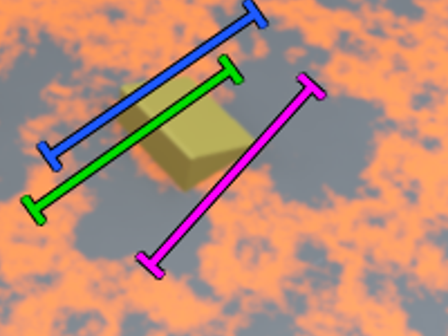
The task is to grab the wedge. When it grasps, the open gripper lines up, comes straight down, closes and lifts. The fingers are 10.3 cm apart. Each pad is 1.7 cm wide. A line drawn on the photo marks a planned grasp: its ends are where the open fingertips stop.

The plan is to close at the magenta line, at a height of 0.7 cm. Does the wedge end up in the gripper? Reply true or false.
false
